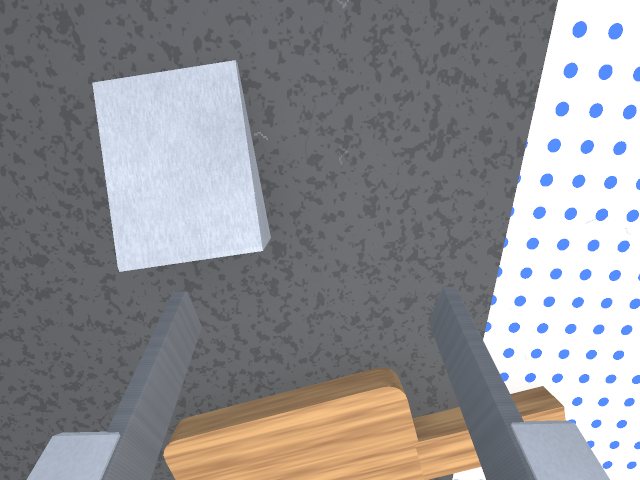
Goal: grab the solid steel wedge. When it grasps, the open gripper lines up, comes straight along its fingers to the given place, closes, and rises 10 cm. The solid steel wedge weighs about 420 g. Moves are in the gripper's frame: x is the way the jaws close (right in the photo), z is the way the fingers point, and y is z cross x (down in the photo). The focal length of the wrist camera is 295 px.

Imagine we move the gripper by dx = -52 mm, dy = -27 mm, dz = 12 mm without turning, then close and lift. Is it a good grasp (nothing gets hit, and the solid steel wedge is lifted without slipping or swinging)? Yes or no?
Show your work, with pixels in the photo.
Open fingertips: (32, 231) and (294, 228)
Their height above the table: 34 mm
Way in: clear.
Between the pads: nothing. They close 9 mm short of it.
Answer: No

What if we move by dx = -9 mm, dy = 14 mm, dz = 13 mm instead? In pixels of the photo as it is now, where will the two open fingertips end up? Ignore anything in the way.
(192, 306) and (396, 302)

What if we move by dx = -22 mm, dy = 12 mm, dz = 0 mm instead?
(148, 329) and (373, 325)

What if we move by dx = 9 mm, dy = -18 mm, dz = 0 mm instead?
(206, 273) and (473, 269)
